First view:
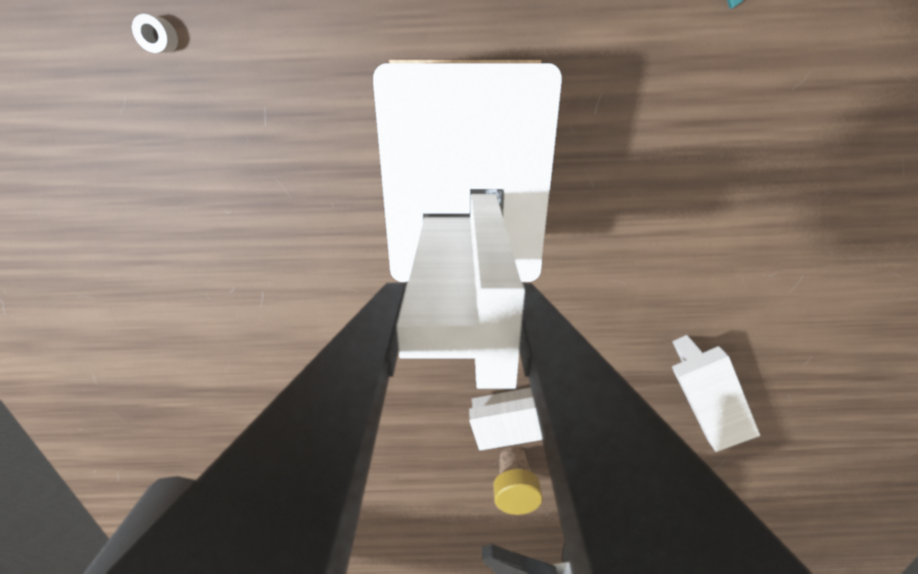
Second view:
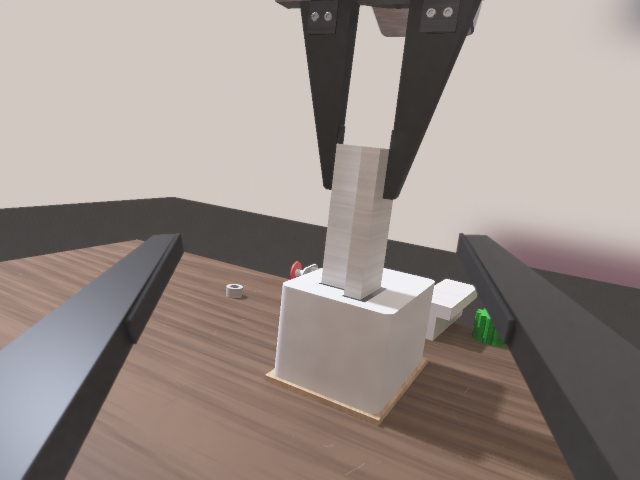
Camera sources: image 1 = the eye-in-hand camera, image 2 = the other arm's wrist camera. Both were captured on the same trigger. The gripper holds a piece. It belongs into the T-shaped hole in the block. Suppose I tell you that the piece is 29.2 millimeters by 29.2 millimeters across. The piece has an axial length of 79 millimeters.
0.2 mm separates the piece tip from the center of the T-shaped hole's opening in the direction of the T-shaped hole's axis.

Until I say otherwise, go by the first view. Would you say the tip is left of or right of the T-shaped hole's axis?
left
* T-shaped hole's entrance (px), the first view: (462, 228)
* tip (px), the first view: (459, 228)
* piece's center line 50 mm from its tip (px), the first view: (459, 285)
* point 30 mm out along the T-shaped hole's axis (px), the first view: (463, 258)
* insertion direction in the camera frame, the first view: [0.00, -0.48, 0.88]
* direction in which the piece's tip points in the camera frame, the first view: [0.00, -0.48, 0.88]
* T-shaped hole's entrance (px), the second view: (349, 287)
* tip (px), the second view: (347, 287)
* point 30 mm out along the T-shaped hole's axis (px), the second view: (356, 236)
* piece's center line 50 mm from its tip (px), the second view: (358, 199)
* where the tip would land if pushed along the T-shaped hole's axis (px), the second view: (347, 287)
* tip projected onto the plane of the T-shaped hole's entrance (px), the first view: (459, 228)
